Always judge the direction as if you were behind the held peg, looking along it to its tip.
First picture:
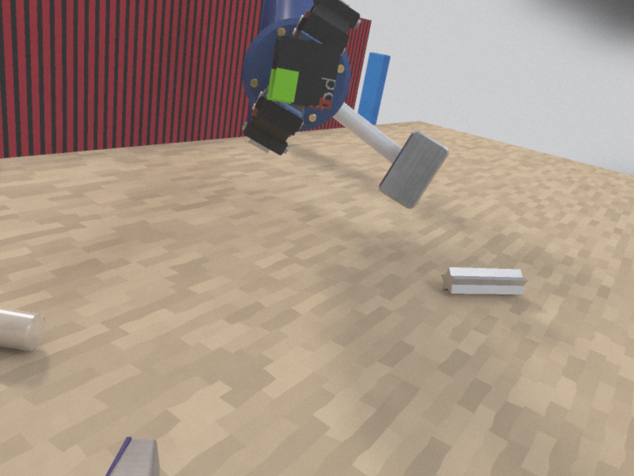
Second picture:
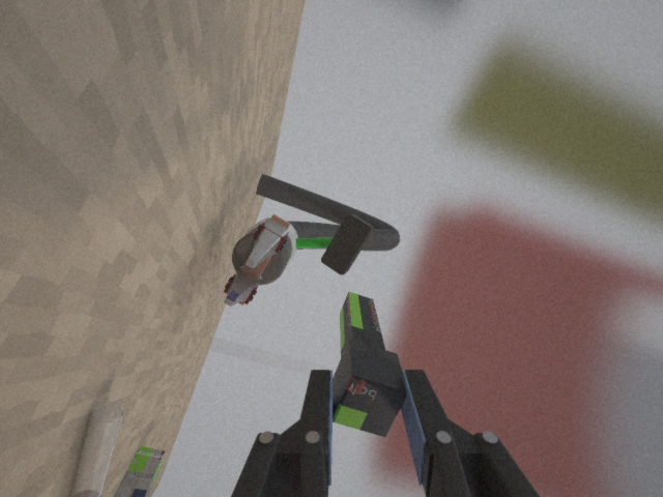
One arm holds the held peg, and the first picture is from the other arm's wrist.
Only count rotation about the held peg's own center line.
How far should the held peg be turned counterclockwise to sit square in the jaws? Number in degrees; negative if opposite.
19.8

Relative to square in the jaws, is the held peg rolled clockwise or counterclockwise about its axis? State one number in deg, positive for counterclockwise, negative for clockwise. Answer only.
-19.8

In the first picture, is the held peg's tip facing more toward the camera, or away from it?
Toward
